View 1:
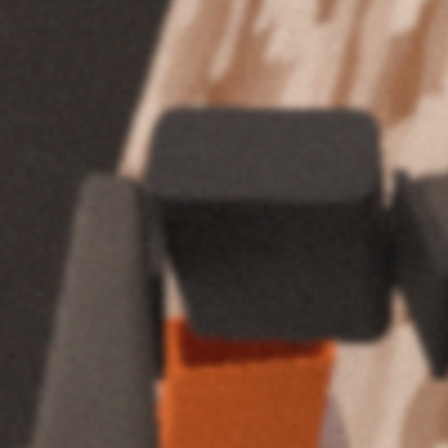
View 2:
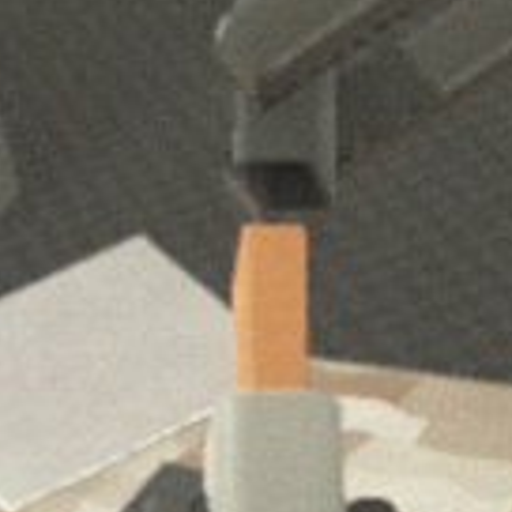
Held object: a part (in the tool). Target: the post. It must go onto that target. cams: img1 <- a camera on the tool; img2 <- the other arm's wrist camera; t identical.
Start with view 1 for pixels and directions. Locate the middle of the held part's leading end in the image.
(290, 299)

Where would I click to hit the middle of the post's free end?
(250, 338)

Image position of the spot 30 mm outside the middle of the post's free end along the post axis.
(272, 160)

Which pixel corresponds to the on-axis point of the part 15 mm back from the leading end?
(273, 214)

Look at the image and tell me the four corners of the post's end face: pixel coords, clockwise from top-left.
(163, 318), (326, 302), (338, 358), (171, 374)

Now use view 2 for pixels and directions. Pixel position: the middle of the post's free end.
(267, 259)

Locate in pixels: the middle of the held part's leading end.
(285, 187)

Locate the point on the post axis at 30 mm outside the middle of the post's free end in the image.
(263, 35)

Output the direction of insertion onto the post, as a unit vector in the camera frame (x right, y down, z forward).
[-0.01, 0.95, -0.32]

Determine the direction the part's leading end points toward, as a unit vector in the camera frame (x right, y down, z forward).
[-0.02, 0.99, -0.14]

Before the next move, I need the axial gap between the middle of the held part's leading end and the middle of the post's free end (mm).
11

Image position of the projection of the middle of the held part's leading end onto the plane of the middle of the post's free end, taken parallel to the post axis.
(287, 270)

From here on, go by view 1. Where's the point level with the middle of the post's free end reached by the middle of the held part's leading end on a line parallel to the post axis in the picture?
(282, 358)

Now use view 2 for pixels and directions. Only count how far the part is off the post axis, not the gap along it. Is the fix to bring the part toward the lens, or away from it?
Toward the lens, 3 mm.

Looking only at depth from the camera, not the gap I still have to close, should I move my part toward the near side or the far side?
Toward the near side.

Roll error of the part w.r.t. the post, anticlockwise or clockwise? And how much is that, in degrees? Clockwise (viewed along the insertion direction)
14.9 degrees clockwise

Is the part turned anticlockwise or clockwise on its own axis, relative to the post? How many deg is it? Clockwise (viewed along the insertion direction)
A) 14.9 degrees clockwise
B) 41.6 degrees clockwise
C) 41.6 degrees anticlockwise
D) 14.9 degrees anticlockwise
A

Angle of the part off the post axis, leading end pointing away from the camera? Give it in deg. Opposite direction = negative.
10.6

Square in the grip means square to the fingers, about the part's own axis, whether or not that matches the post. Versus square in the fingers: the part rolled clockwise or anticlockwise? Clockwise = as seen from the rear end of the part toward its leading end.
Clockwise
